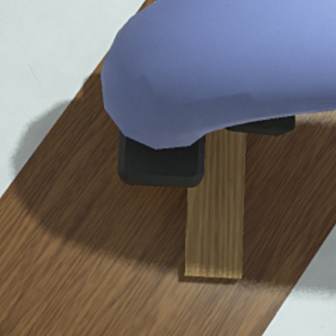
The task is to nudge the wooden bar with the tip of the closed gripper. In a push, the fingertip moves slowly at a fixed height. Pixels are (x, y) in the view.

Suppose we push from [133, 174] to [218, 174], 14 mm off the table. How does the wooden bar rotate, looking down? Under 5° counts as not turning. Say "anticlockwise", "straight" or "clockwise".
clockwise
